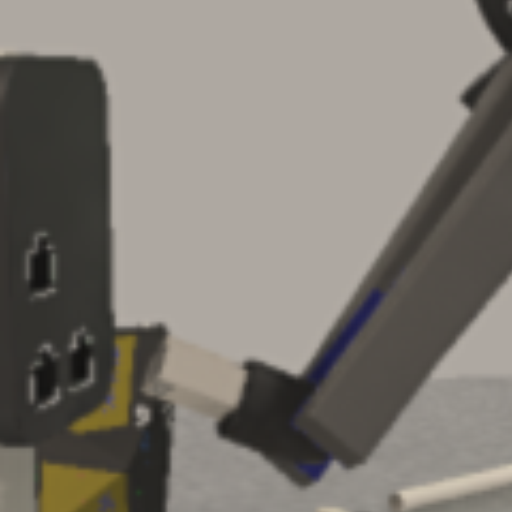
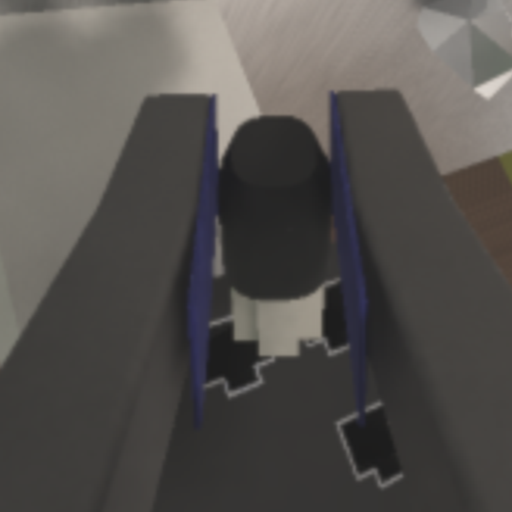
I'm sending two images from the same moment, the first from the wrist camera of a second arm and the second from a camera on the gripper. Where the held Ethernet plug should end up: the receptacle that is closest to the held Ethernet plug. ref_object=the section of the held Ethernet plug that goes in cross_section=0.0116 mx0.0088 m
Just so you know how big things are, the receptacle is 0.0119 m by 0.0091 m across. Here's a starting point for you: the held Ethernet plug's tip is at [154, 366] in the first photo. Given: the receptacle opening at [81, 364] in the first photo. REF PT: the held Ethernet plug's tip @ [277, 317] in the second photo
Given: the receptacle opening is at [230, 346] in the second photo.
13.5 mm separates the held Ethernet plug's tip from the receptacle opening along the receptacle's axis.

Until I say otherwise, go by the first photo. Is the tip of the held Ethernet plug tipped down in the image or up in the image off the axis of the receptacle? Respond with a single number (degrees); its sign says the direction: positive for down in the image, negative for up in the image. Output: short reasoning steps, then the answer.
Tip at [154, 366]
20 mm back along its center line: [258, 407]
If it were straight, that would be at [267, 368]
The difference has a component of 38.8 px down in the image
At about 5.79 px/mm, that's 38.8 / 5.79 = 6.7 mm
Its tail end leans asin(6.7 / 20) = 20° that way, so its tip points up in the image
Final answer: -20
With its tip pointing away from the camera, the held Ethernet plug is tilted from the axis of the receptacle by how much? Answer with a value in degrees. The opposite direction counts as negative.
-27
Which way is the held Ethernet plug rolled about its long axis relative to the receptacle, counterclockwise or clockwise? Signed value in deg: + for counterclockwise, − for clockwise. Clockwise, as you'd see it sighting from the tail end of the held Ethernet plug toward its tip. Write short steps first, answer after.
Across its tip, its midline runs from [147, 389] to [162, 343]
Matched to the receptacle, that would run from [145, 389] to [164, 343]
So it's rolled about 28° clockwise
Final answer: -28
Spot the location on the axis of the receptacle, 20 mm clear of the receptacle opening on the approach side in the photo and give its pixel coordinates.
[190, 367]
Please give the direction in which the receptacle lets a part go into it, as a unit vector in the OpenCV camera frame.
[-0.95, -0.03, 0.32]
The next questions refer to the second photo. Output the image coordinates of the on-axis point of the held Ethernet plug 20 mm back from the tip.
[275, 226]
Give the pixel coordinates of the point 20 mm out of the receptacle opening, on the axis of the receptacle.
[302, 302]
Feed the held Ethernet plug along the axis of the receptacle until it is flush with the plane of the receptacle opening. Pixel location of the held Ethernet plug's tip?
[230, 346]
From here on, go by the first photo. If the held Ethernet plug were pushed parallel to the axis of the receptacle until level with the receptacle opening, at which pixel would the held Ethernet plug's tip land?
[81, 364]
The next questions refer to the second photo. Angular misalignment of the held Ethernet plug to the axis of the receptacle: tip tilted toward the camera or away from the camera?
away
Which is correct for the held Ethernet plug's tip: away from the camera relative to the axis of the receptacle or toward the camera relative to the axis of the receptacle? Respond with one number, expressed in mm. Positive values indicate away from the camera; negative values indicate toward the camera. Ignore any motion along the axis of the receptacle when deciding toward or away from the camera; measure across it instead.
0.0
